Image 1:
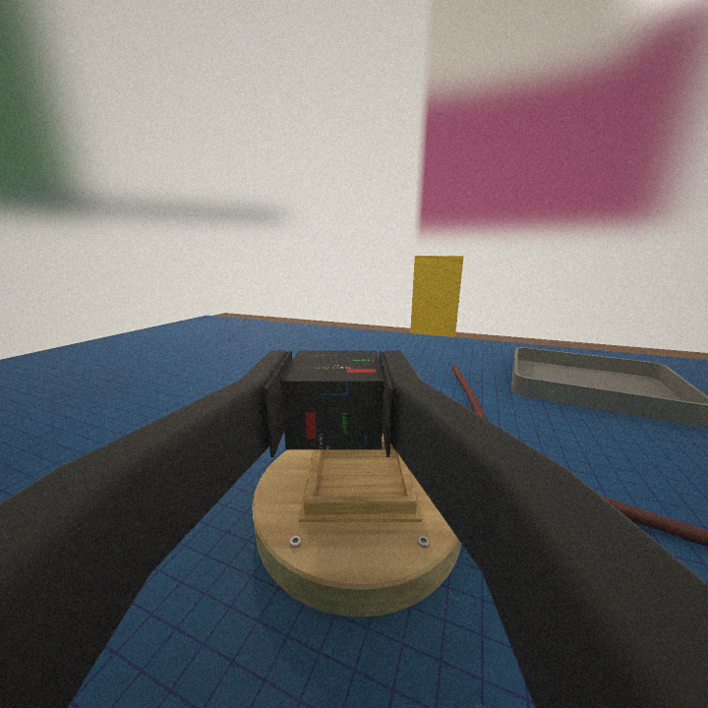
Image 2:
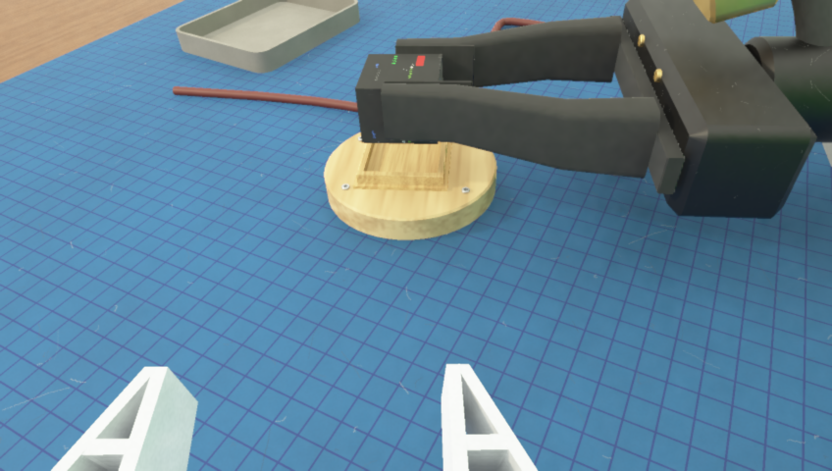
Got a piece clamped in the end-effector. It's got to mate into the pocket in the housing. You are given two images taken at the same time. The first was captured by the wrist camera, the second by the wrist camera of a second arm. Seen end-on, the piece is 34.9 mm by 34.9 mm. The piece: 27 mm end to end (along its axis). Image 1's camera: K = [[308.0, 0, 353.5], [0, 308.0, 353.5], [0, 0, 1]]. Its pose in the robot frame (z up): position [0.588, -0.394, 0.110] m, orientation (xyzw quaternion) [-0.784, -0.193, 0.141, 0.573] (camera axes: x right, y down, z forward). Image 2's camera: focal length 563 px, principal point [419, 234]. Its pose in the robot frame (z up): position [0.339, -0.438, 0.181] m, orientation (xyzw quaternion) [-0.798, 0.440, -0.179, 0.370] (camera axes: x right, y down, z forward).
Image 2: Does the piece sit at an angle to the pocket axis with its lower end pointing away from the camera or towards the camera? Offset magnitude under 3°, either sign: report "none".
none
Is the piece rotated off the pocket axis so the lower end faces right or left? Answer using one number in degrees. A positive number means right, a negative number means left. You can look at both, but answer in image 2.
0
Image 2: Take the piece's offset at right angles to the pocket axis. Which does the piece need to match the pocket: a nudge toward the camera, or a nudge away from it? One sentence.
It needs a nudge away from the camera.
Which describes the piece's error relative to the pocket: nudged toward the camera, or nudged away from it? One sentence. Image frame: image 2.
It's nudged toward the camera.
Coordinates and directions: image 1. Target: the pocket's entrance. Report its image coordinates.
[359, 465]
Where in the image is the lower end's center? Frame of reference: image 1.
[336, 424]
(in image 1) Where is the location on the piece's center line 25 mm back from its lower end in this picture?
[335, 368]
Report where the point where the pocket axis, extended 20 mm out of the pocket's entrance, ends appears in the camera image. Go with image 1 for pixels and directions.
[359, 425]
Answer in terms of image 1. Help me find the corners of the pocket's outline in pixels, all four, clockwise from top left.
[321, 441], [395, 441], [407, 496], [312, 496]
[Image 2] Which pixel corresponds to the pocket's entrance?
[404, 151]
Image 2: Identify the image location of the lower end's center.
[404, 123]
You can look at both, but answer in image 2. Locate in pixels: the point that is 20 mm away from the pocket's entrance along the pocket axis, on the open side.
[402, 116]
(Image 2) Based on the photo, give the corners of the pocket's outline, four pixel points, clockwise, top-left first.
[375, 131], [442, 133], [437, 172], [363, 171]
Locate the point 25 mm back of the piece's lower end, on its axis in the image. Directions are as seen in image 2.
[400, 74]
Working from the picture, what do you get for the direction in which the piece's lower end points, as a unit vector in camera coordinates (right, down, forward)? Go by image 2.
[0.04, 0.75, 0.66]
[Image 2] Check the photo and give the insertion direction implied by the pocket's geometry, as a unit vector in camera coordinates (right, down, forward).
[0.04, 0.75, 0.66]
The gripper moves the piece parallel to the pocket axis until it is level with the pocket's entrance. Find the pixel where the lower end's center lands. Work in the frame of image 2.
[406, 162]
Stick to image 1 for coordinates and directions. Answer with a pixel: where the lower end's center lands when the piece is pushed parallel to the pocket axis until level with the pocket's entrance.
[337, 468]
